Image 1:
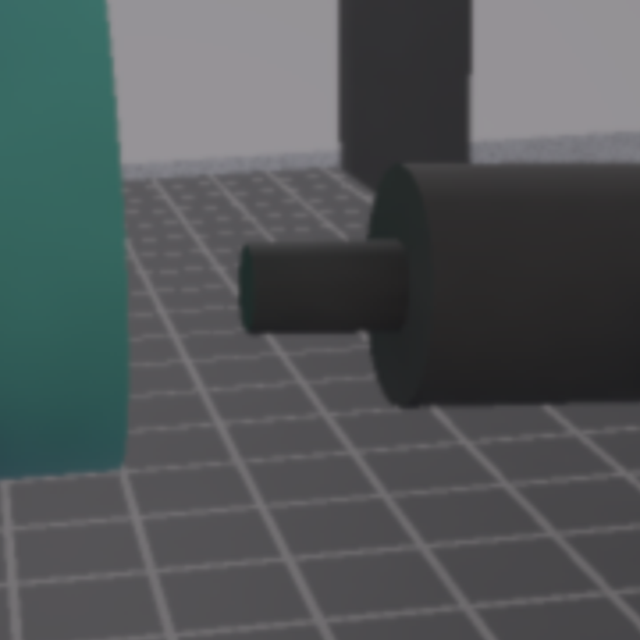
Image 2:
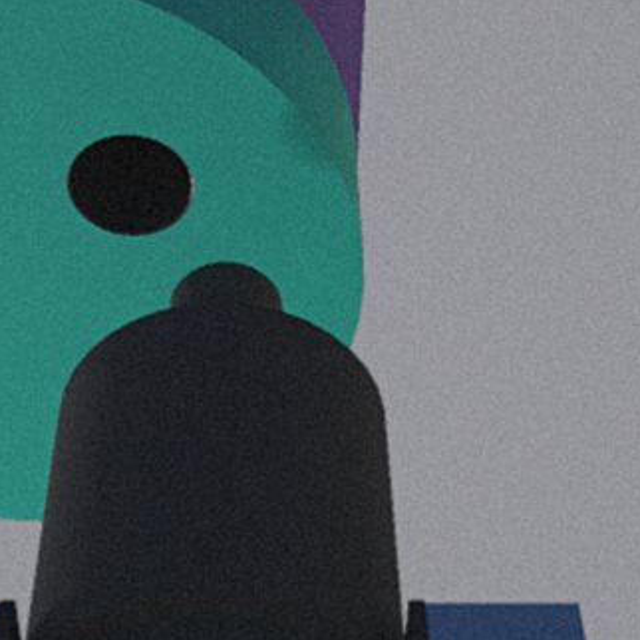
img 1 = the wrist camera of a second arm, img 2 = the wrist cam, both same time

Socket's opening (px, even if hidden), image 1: [110, 299]
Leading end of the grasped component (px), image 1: [245, 288]
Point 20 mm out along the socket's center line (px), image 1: [280, 286]
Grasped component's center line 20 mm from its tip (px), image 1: [423, 285]
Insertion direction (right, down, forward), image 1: [-0.99, 0.08, -0.10]
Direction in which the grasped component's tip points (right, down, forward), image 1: [-0.99, 0.02, -0.11]
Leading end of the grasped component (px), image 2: [226, 304]
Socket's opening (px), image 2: [130, 186]
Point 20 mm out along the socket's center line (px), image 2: [116, 326]
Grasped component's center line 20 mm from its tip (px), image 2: [221, 456]
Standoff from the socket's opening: 14.2 mm
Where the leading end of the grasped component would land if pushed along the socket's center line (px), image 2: [228, 207]
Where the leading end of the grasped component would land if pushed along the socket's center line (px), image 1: [117, 297]

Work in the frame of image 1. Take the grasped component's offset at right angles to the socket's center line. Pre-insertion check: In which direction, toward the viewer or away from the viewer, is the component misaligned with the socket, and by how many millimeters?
Toward the viewer, 9.8 mm

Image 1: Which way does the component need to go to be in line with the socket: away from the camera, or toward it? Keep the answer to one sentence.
It needs to go away from the camera.

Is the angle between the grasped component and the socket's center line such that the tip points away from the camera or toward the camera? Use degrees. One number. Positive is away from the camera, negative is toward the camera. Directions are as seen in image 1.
-1

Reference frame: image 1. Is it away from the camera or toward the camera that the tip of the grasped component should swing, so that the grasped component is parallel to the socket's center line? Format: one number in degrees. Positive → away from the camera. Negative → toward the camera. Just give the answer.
1

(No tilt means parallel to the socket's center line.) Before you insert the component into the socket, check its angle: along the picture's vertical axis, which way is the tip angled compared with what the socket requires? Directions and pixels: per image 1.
Up

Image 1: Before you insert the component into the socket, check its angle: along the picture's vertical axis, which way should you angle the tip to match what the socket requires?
Down

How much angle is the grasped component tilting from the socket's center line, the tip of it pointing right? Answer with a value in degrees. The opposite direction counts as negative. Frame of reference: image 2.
0

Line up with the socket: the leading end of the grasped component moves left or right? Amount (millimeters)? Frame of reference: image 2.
Left, 9.6 mm

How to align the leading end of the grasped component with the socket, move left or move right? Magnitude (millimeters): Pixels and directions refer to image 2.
Left, 9.6 mm
